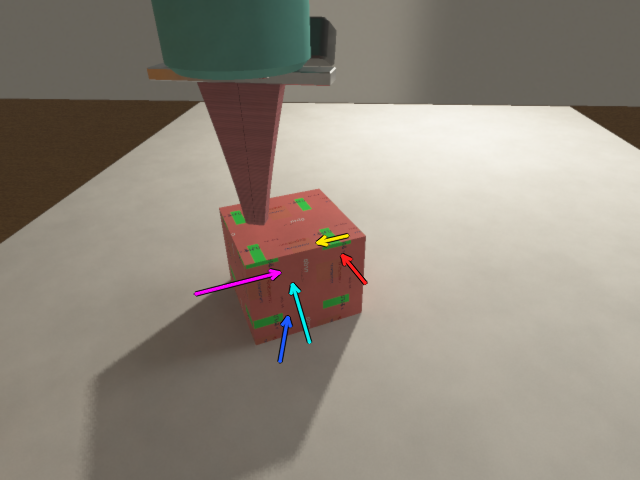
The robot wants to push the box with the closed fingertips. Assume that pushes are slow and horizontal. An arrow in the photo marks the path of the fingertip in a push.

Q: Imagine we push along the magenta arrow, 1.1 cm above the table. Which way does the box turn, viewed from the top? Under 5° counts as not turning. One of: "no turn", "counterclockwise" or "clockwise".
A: clockwise
